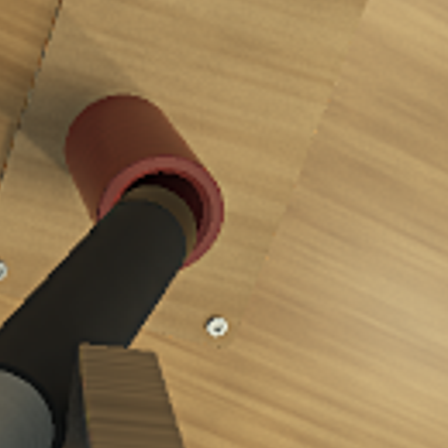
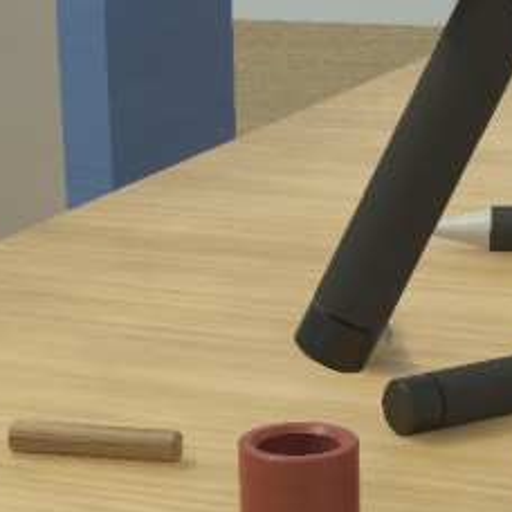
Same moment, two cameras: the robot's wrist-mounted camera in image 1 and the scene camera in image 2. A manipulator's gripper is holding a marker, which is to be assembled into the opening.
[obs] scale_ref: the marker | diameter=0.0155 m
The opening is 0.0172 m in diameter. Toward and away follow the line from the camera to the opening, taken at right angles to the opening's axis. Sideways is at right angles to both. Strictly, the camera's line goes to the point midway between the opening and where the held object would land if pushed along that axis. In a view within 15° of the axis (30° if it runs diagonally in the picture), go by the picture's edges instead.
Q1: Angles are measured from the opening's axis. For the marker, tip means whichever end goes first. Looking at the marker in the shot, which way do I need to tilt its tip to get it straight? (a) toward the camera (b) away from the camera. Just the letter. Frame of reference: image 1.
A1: a
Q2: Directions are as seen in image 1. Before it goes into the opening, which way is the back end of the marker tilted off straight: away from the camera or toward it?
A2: The back end is tilted 16.9° toward the camera.
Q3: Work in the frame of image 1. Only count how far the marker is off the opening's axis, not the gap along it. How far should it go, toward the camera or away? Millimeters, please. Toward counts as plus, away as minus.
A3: -8 mm
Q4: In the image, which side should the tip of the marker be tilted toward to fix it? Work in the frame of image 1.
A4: Left
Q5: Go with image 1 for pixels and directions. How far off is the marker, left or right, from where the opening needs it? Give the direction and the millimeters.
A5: 2 mm left
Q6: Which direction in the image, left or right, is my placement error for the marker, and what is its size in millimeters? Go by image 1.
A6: Left, 2 mm
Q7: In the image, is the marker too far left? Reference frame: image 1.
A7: Yes
